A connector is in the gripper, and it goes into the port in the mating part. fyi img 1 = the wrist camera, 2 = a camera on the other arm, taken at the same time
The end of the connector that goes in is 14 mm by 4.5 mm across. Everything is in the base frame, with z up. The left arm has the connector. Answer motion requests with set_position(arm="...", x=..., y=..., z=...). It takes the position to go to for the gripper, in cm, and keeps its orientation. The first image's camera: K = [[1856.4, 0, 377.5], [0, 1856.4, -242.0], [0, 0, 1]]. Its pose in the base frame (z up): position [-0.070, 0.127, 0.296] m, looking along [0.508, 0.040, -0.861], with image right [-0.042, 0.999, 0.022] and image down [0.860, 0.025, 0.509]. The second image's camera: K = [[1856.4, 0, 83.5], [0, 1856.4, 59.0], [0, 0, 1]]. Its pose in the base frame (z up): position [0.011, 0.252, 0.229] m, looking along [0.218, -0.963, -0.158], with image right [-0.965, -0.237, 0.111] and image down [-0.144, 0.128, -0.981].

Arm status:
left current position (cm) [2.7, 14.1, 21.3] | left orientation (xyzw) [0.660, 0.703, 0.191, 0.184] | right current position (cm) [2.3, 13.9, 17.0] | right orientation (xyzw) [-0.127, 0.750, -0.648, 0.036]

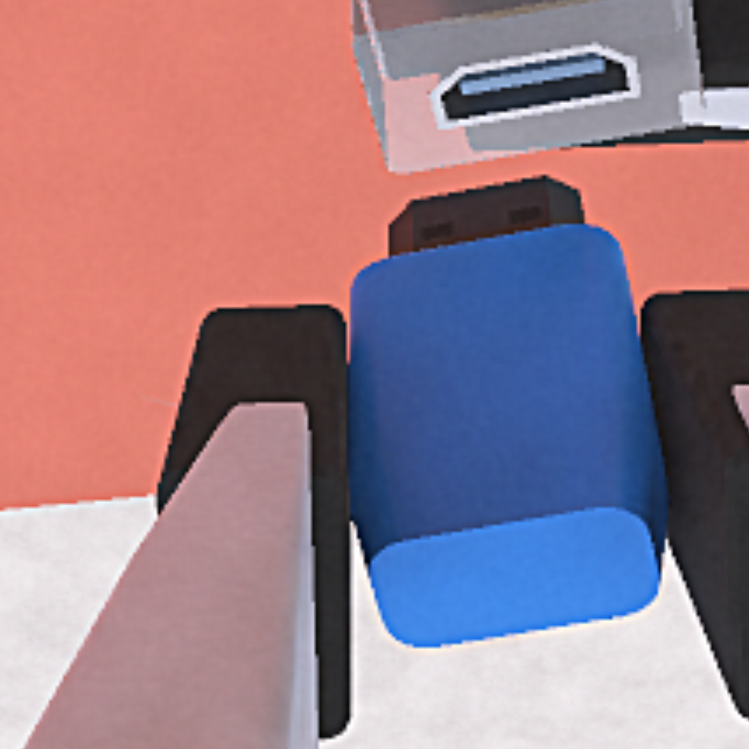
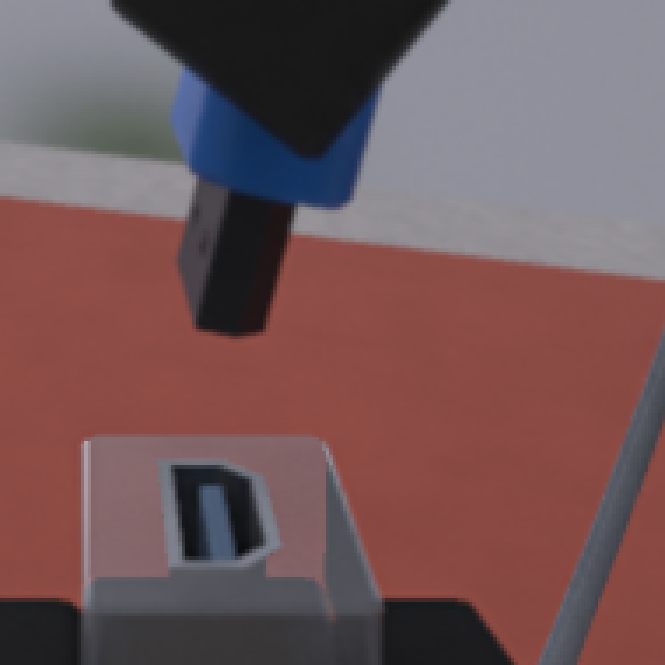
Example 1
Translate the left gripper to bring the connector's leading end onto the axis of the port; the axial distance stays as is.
set_position(arm="left", x=2.6, y=14.6, z=21.3)
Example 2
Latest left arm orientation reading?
[0.660, 0.703, 0.191, 0.184]
